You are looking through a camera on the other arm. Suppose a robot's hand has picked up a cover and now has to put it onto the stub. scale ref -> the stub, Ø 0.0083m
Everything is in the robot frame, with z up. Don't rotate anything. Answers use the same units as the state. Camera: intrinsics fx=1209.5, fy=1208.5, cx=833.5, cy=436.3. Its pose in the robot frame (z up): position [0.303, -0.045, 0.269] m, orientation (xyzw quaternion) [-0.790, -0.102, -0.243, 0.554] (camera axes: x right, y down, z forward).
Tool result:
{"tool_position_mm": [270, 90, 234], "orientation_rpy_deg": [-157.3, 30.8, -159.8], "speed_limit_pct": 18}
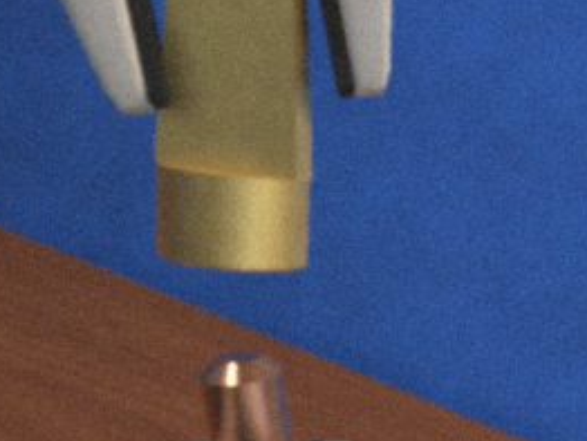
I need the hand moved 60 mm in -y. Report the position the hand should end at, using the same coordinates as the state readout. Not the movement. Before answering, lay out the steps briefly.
Now at [270, 90, 234]
Move by [0, -60, 0]
x: 270 + 0 = 270
y: 90 - 60 = 30
z: 234 + 0 = 234
Answer: [270, 30, 234]
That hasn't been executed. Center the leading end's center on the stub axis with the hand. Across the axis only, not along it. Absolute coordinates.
[269, 91, 233]
